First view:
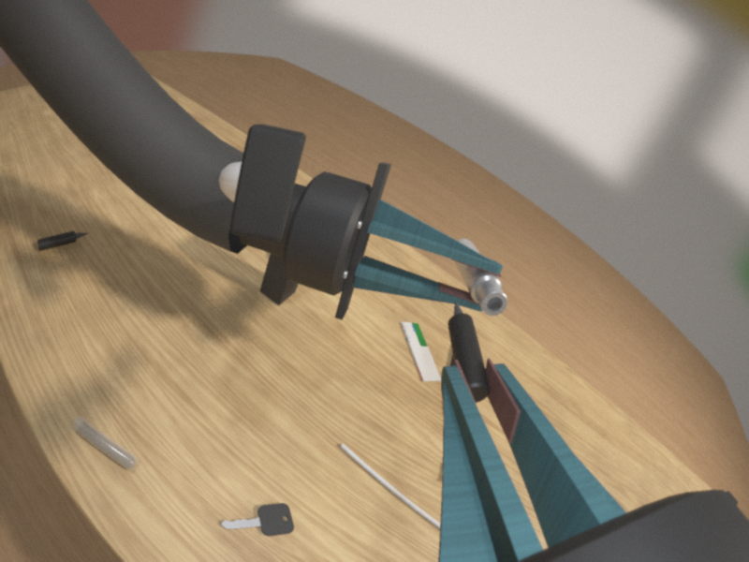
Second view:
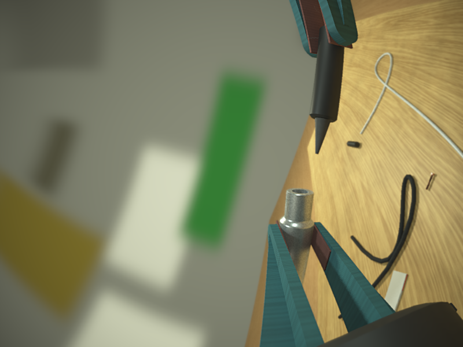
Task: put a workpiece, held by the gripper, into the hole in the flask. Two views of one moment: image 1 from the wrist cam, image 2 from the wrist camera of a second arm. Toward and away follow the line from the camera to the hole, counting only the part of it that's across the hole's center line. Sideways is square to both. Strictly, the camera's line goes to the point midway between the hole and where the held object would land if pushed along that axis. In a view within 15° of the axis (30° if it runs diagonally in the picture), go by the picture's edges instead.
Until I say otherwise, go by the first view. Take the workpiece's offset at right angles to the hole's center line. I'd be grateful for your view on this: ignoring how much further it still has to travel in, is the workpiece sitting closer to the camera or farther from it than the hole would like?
closer
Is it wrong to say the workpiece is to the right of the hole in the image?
Yes
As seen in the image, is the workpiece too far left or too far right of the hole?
Too far left
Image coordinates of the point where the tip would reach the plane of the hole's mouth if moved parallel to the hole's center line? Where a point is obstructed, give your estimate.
[447, 282]
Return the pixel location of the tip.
[455, 303]
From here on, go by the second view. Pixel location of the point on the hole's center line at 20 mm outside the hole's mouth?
[302, 158]
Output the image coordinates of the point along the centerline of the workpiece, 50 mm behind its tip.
[331, 48]
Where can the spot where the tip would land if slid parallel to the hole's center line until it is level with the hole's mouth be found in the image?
[311, 209]
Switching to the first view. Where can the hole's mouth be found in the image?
[494, 304]
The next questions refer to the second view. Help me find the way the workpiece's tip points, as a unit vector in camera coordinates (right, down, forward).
[-0.17, 0.97, 0.15]
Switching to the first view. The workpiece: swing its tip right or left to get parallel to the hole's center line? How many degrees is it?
left, 6 degrees
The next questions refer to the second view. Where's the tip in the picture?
[316, 154]
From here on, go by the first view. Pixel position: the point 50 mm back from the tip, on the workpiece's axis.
[471, 375]
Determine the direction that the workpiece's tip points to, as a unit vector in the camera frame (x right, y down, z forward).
[0.05, -0.54, 0.84]
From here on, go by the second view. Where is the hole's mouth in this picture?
[300, 191]
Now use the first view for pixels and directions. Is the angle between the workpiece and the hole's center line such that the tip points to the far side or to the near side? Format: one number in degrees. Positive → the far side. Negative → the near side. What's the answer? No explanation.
-7
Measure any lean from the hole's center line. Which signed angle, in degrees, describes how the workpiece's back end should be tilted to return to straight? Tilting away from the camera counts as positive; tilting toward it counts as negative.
-7°
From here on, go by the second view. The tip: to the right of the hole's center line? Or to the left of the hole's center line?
right
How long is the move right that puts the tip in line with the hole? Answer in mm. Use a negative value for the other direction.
-6.9
